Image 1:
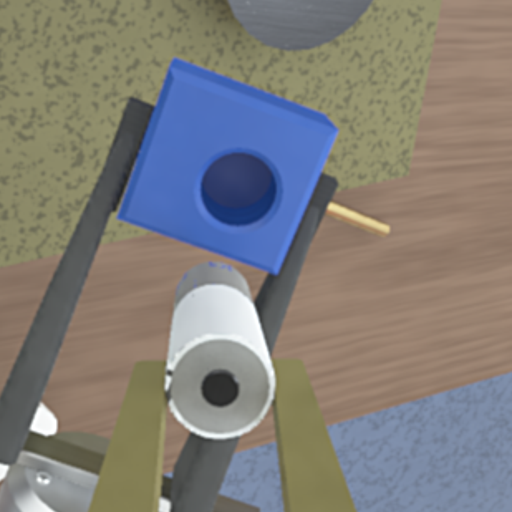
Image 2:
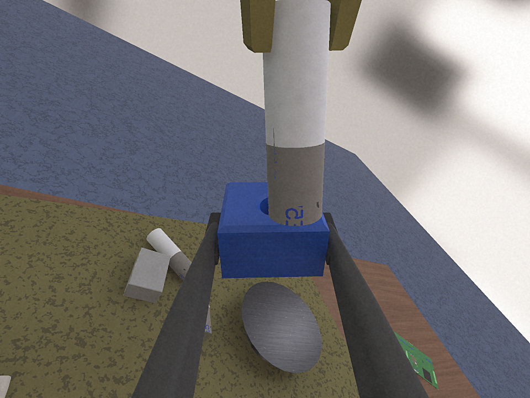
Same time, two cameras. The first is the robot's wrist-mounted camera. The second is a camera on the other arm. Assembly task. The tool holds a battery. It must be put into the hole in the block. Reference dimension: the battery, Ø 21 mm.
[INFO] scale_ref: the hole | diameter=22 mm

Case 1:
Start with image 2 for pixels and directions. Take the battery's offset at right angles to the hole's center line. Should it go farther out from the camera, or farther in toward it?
Farther out from the camera, 28 mm.
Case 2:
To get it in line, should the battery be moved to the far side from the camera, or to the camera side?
To the far side from the camera, 28 mm.
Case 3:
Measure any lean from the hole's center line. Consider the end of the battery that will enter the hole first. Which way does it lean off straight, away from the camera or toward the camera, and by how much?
Toward the camera, 8°
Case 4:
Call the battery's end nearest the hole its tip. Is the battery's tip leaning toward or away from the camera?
It's leaning toward the camera.
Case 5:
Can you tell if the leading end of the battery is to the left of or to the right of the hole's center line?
Right
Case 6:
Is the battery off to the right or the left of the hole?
It's off to the right.
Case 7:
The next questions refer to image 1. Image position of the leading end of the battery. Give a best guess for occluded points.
(212, 298)
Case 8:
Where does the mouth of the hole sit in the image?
(238, 191)
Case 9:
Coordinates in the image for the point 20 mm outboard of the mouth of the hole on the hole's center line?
(241, 211)
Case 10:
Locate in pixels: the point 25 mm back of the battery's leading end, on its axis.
(214, 322)
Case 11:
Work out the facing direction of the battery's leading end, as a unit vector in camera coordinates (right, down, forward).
[-0.02, -0.16, 0.99]
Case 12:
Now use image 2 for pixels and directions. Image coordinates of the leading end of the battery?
(294, 214)
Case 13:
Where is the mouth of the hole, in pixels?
(281, 203)
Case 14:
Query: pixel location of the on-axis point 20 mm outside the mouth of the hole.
(282, 167)
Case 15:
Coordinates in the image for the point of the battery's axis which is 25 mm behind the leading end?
(295, 152)
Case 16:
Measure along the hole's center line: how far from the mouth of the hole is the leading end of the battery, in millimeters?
12 mm
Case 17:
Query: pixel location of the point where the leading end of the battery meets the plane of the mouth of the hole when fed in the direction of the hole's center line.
(293, 238)
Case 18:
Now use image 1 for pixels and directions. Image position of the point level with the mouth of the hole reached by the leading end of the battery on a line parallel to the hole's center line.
(212, 281)
